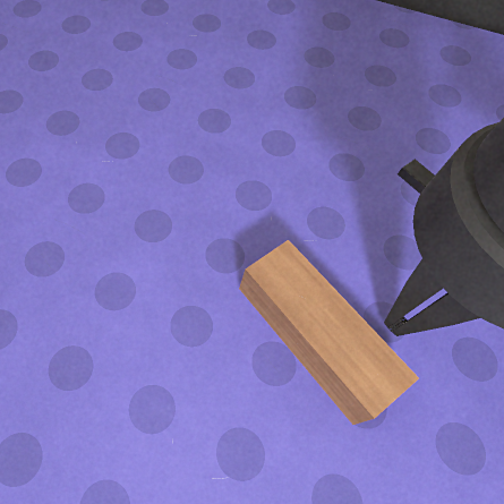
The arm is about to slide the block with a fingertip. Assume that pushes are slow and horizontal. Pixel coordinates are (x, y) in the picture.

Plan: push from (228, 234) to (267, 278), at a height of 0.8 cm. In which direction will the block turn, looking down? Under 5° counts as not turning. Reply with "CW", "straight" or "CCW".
straight
